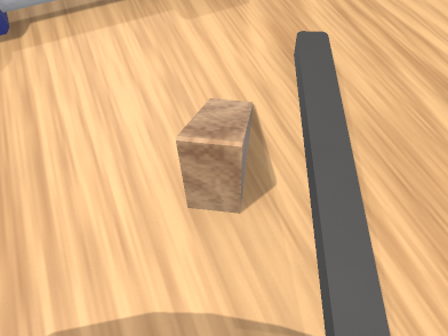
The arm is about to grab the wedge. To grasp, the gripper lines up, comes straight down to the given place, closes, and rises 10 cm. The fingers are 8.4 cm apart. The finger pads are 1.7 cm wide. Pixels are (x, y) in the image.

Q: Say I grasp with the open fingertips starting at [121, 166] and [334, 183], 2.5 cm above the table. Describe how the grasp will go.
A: It's held firmly, and lifts cleanly.
